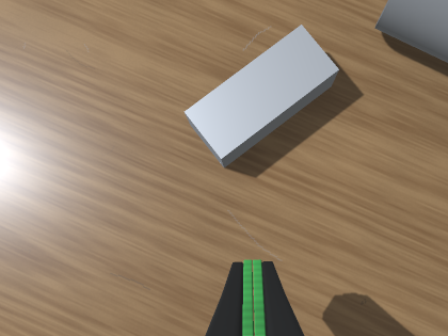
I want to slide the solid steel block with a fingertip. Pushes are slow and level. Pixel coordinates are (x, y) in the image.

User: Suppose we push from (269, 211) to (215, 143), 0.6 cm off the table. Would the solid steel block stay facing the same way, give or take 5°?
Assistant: No.
